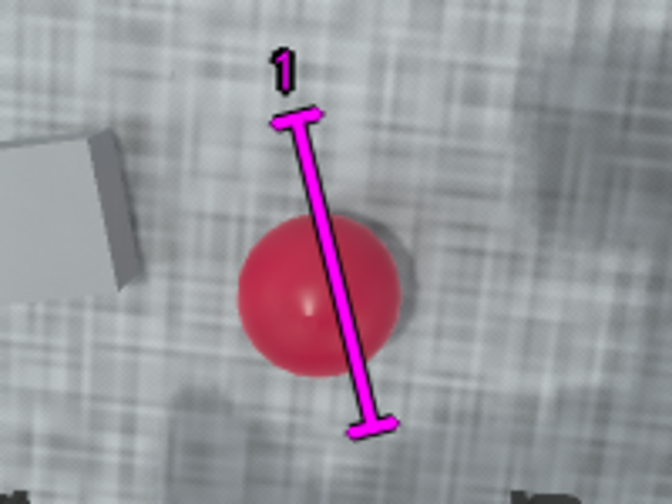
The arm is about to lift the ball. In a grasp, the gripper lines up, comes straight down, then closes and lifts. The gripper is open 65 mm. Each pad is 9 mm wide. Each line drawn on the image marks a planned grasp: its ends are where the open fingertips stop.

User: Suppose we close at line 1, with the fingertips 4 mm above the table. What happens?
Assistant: It's held firmly, and lifts cleanly.
